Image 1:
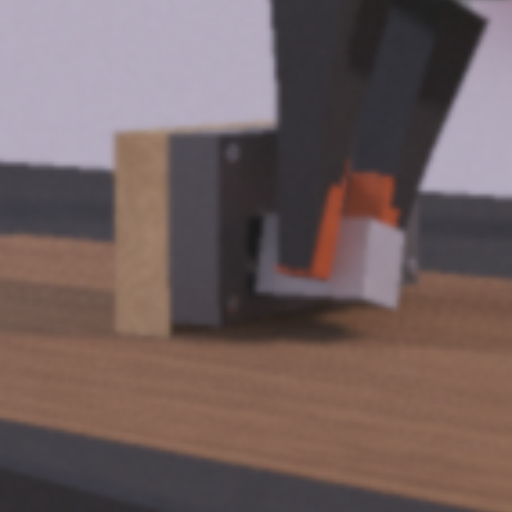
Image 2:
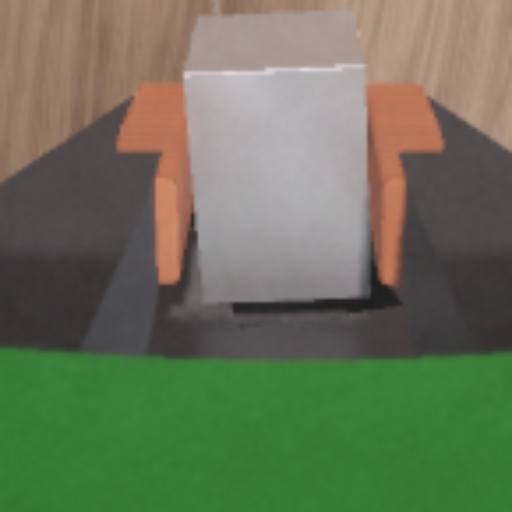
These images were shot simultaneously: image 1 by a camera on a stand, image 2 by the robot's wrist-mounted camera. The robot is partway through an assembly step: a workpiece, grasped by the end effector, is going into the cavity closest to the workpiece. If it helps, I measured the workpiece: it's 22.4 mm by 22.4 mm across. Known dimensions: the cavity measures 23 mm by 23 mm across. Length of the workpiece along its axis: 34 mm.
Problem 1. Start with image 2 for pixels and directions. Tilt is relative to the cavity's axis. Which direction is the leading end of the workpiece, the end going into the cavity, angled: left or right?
right
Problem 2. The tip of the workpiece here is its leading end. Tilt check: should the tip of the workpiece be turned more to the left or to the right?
left
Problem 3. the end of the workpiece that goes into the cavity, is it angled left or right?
right
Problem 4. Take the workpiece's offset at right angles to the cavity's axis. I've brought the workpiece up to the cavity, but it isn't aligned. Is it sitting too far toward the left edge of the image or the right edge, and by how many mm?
The left edge, 2.0 mm
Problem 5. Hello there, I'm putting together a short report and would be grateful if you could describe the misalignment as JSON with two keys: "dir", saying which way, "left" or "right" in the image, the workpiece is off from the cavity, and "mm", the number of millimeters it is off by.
{"dir": "left", "mm": 2.0}
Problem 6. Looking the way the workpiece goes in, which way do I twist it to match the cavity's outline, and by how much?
Counterclockwise, 15°
